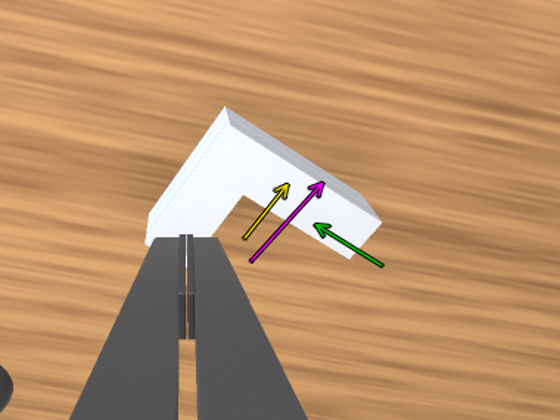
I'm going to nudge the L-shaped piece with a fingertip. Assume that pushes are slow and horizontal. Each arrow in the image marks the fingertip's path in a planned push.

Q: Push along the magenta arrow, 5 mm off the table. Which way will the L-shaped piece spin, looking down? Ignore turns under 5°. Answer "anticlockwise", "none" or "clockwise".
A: anticlockwise
